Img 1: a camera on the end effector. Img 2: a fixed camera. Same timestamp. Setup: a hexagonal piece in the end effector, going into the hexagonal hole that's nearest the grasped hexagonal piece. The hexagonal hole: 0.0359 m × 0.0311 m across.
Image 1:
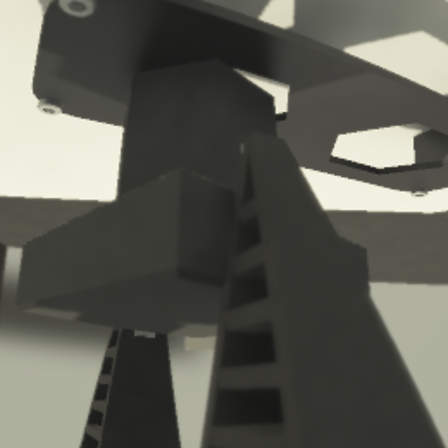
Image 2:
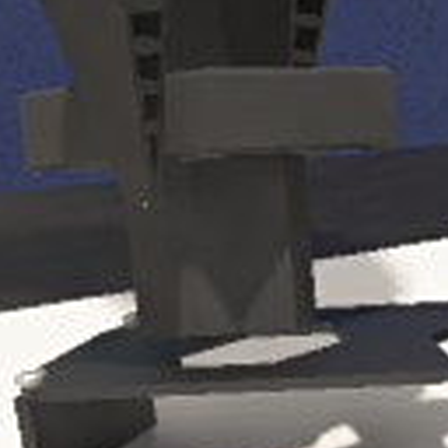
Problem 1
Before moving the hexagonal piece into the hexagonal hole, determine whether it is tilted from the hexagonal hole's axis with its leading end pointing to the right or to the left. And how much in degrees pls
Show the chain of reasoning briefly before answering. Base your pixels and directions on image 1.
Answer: Leading end at (196, 107)
30 mm back along its center line: (192, 235)
If it were straight, that would be at (184, 239)
The difference has a component of 8.2 px to the right
At about 4.96 px/mm, that's 8.2 / 4.96 = 1.7 mm
Its rear end leans asin(1.7 / 30) = 3° that way, so its leading end points to the left
=> Left, 3 degrees
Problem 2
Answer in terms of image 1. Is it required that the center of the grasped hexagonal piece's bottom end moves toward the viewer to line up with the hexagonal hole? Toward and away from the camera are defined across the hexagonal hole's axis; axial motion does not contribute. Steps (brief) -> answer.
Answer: Image 1: leading end at (196, 107), hexagonal hole at (220, 101)
Image 2: leading end at (229, 329), hexagonal hole at (259, 344)
Let g be the gap along the axis, d the offset away from image 1's camera, and s the offset to the right in image 1
s ≈ -5.3 mm
In image 1 it looks 1.6 mm out along the axis: 0.9 g + 0.44 d + 0.01 s = 1.6
In image 2 it looks 3.5 mm out along the axis: 0.98 g - 0.2 d - 0.01 s = 3.5
Solving: g = 3.0 mm, d = -2.4 mm
=> No
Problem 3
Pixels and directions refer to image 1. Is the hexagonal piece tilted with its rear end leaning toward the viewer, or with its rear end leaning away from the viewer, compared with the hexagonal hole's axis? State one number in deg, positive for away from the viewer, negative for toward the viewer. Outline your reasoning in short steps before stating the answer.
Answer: If it were straight, the hexagonal piece would be seen about 65° from end-on
It's seen about 56° from end-on
Its rear end leans 65 - 56 = 9° toward the viewer, so its leading end points away from the viewer
=> -9
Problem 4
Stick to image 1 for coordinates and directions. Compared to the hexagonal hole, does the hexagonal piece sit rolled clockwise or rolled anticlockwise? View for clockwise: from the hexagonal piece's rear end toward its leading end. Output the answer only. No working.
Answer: Clockwise
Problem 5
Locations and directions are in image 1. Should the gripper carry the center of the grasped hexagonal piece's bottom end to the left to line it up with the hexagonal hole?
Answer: No
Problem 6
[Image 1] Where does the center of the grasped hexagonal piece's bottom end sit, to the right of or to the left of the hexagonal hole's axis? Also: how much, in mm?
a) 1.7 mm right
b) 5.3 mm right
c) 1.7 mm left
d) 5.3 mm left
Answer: d
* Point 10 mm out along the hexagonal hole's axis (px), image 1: (217, 141)
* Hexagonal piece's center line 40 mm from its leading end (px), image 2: (209, 115)
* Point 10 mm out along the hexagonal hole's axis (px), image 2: (251, 292)
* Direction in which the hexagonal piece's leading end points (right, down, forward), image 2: [0.07, 0.98, 0.20]
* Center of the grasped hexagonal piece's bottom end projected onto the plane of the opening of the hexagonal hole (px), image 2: (232, 345)
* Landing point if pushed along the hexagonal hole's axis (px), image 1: (197, 95)
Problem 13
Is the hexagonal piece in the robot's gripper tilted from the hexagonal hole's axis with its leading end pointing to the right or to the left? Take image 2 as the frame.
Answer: Left
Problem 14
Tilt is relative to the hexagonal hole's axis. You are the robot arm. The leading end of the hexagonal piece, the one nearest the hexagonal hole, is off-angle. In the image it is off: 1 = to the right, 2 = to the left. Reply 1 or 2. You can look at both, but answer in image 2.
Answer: 2
